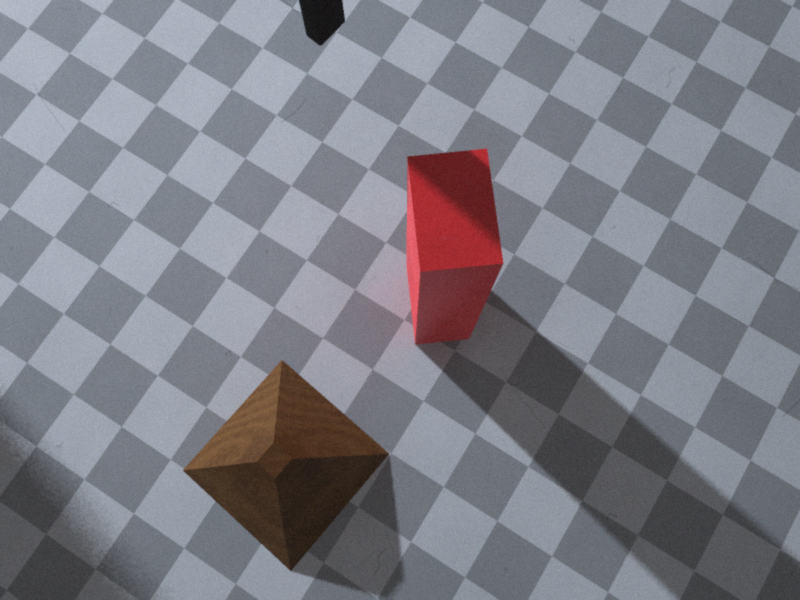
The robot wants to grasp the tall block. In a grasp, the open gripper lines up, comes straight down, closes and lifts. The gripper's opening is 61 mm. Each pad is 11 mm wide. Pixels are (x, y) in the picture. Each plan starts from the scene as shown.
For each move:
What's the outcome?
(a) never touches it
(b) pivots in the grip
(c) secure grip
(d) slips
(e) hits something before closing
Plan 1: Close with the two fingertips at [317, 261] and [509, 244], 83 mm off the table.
c
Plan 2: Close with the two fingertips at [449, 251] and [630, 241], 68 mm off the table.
e
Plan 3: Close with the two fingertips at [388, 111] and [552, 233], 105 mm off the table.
d
